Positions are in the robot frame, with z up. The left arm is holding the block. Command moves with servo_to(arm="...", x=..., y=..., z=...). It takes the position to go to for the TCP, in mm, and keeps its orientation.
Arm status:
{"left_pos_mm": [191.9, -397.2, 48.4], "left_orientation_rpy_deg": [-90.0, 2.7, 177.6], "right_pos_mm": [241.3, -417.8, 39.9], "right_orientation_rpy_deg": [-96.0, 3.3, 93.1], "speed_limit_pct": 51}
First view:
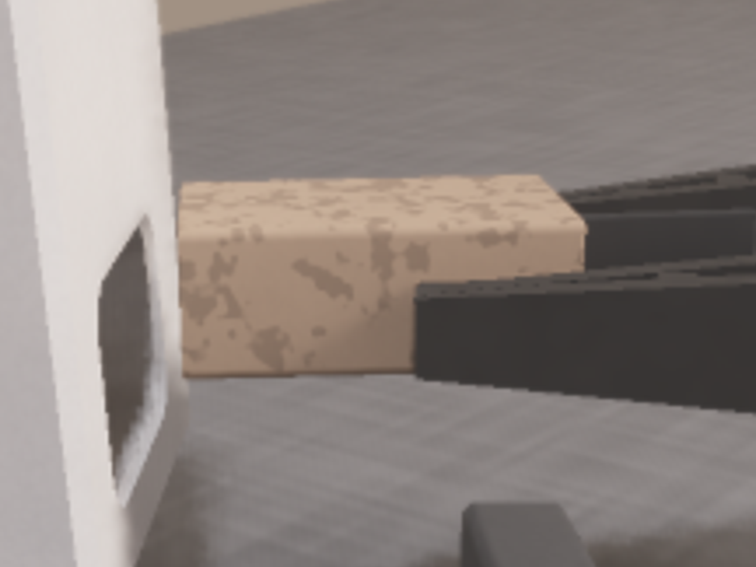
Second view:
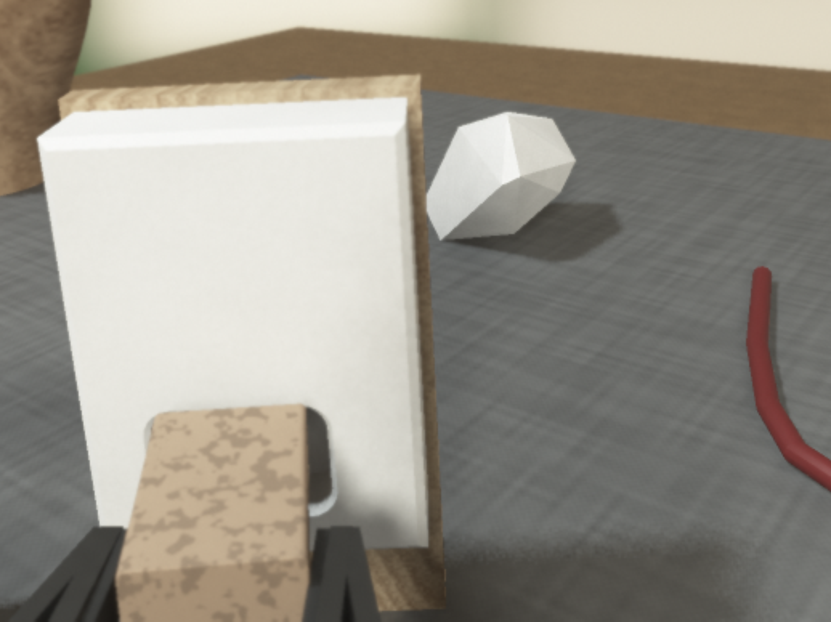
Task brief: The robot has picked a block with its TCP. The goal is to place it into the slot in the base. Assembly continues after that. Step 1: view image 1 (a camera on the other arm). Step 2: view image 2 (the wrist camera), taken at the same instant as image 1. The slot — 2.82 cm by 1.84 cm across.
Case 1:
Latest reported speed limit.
51%
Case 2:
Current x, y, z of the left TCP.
[191.9, -397.2, 48.4]
